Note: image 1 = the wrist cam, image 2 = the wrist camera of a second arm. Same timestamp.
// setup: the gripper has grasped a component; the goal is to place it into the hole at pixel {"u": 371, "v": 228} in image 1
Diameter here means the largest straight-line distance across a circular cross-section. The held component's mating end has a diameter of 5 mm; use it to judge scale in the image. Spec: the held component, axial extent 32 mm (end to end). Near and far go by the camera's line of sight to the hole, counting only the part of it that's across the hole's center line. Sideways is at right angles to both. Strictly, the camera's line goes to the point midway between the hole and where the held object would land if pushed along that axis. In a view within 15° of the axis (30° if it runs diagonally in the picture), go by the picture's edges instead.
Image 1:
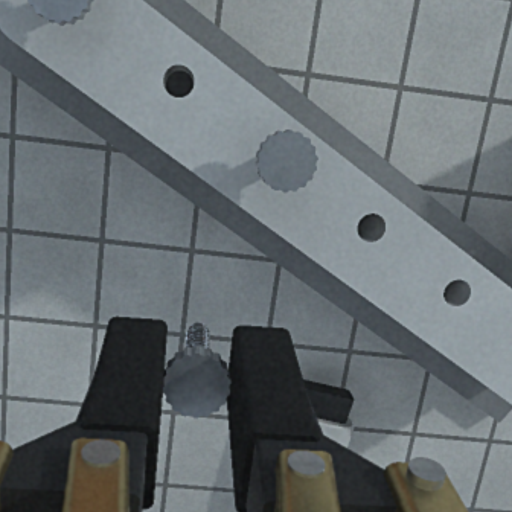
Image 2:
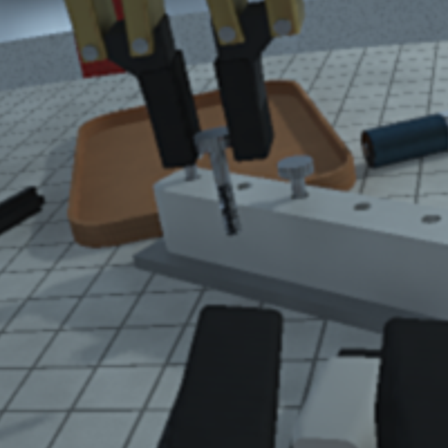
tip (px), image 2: (233, 232)
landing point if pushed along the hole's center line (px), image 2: (237, 250)
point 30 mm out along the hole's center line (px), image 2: (351, 119)
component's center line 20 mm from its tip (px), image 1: (197, 363)
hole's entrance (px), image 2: (362, 206)
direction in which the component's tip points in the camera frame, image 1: [-0.03, -0.25, 0.97]
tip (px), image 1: (198, 332)
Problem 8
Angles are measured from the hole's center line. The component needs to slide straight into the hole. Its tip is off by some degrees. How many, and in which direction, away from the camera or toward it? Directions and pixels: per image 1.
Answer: 3 degrees, away from the camera.
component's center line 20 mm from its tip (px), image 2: (220, 171)
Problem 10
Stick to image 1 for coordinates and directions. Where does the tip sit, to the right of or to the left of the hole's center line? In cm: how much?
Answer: 4.46 cm left
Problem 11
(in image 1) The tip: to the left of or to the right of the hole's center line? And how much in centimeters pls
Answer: 4.46 cm left
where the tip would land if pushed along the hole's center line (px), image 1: (197, 324)
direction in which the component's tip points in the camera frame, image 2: [0.14, 0.89, 0.44]
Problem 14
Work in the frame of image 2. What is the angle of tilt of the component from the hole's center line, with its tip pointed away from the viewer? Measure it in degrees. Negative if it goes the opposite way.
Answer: -2
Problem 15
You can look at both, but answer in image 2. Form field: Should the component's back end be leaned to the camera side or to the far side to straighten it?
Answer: The back end should be leaned 2° to the camera side.
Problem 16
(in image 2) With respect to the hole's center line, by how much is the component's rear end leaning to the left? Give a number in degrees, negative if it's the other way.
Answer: 1
